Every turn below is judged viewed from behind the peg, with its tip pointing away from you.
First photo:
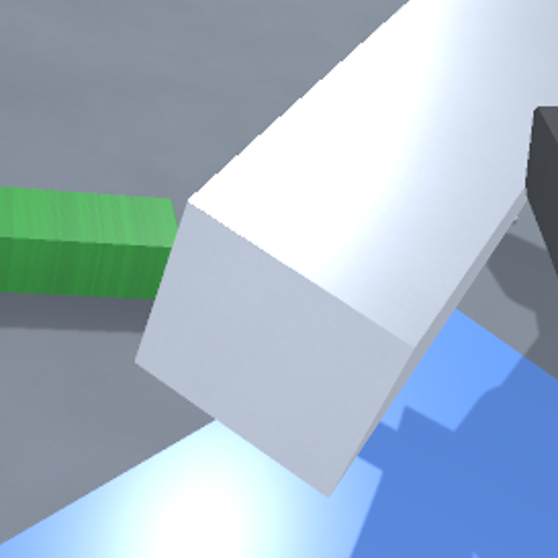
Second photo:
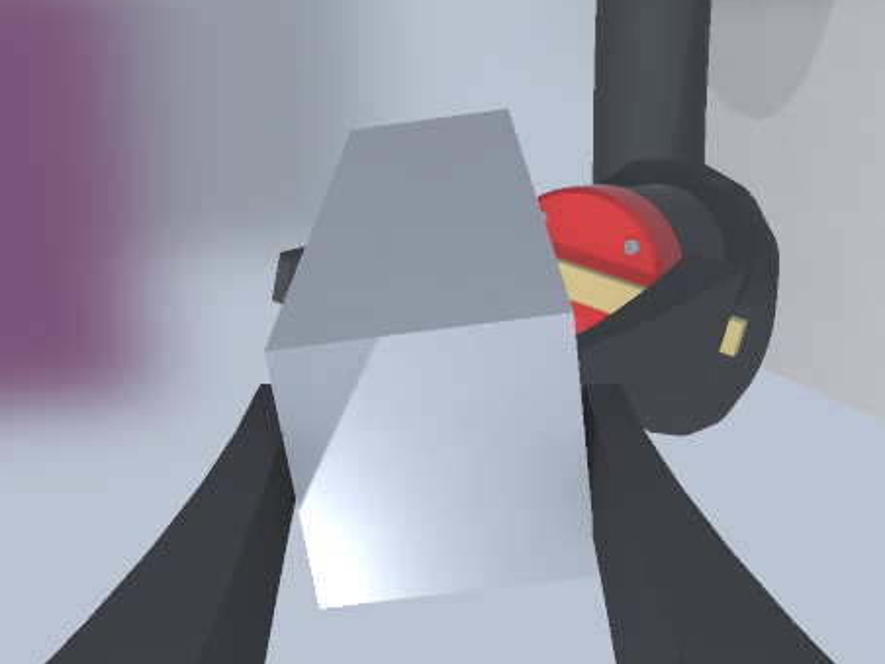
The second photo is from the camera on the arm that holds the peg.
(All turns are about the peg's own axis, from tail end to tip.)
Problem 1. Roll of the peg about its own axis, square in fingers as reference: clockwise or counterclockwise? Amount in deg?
7.8° counterclockwise
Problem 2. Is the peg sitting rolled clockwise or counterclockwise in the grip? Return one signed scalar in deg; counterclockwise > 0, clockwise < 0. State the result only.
+7.8
